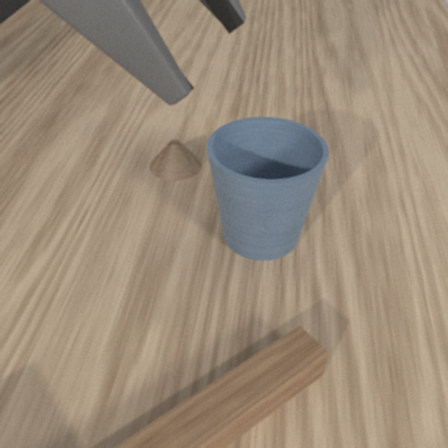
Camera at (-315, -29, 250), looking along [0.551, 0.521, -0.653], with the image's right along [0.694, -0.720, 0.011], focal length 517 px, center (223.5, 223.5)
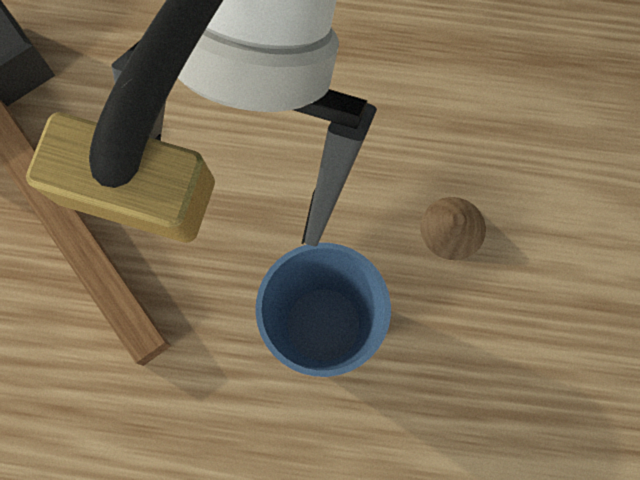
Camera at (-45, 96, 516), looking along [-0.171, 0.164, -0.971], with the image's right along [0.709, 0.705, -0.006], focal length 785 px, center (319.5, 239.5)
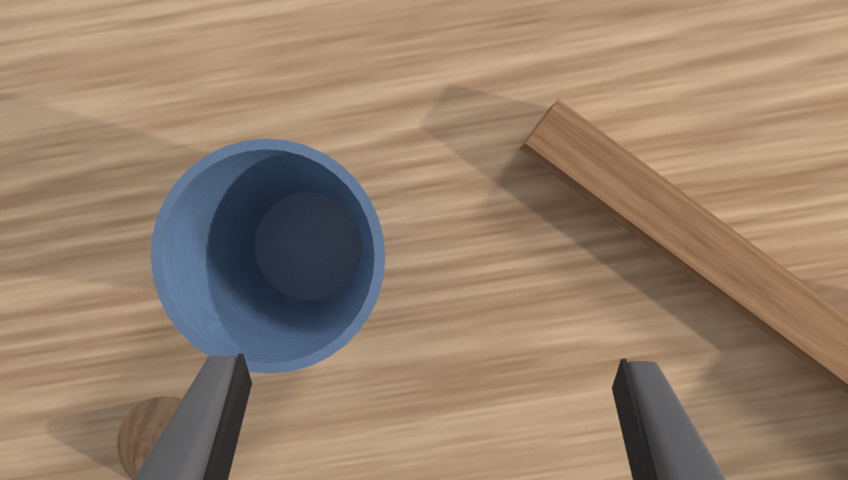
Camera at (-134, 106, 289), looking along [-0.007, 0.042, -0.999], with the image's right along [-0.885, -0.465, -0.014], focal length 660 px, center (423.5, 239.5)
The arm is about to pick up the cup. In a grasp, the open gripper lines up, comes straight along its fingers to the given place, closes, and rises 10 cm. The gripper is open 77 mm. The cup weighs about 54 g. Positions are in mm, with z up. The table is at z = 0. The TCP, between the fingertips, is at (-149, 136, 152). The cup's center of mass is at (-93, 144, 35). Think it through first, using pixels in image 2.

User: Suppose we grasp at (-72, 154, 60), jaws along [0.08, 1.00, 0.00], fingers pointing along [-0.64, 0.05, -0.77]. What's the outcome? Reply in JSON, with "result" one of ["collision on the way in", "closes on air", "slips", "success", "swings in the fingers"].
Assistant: Open fingertips: (310, 368) and (409, 282)
Their height above the table: 60 mm
Way in: a finger hits the cup at (317, 375).
Answer: {"result": "collision on the way in"}
